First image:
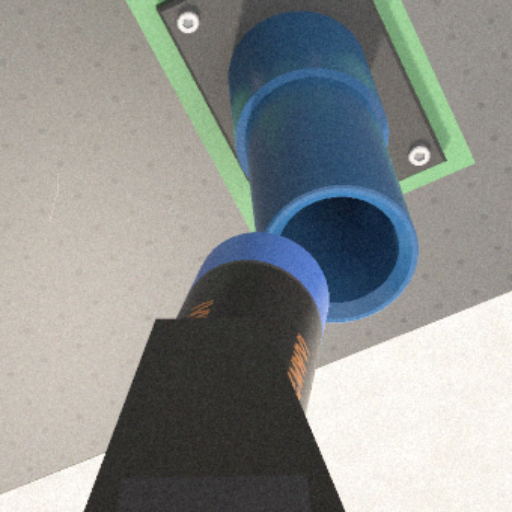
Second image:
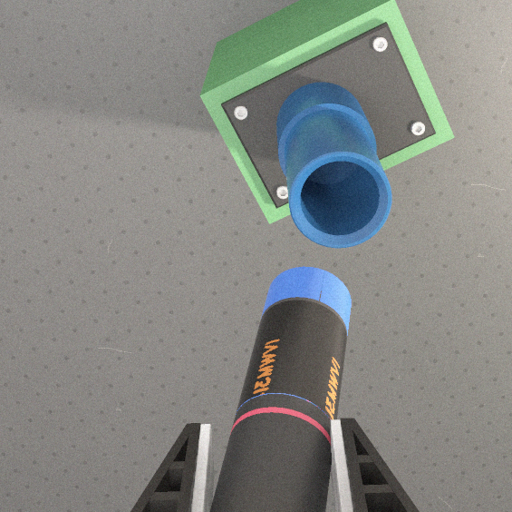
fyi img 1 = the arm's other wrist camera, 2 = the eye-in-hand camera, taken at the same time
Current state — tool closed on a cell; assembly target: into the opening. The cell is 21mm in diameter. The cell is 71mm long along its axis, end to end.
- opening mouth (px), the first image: [339, 256]
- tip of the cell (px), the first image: [262, 295]
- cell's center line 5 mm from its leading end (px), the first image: [257, 308]
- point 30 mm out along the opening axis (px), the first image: [363, 360]
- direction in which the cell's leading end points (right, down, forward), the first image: [0.17, -0.18, 0.97]
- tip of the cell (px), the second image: [309, 299]
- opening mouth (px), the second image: [340, 201]
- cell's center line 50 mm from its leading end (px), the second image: [277, 461]
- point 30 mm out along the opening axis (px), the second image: [352, 246]
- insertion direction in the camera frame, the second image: [-0.01, -0.34, 0.94]
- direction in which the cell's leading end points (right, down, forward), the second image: [0.16, -0.53, 0.84]
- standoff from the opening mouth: 26.7 mm
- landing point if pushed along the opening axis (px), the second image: [304, 254]
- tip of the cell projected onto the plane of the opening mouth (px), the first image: [251, 208]

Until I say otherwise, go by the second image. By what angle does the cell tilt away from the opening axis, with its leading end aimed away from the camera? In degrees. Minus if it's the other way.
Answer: -10

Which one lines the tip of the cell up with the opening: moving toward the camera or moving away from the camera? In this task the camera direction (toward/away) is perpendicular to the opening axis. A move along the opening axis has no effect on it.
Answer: toward

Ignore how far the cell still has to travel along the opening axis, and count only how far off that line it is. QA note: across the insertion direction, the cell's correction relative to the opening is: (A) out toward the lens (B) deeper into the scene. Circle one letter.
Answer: A

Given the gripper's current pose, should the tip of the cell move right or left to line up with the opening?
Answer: right

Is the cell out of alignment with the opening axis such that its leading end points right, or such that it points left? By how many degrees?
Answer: right, 12°

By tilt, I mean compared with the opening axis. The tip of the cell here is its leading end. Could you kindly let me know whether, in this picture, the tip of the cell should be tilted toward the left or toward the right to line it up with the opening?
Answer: The tip should be tilted toward the left.

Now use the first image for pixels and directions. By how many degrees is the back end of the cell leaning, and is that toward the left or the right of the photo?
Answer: 10°, toward the left.

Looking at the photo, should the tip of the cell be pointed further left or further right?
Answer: It should be pointed further left.
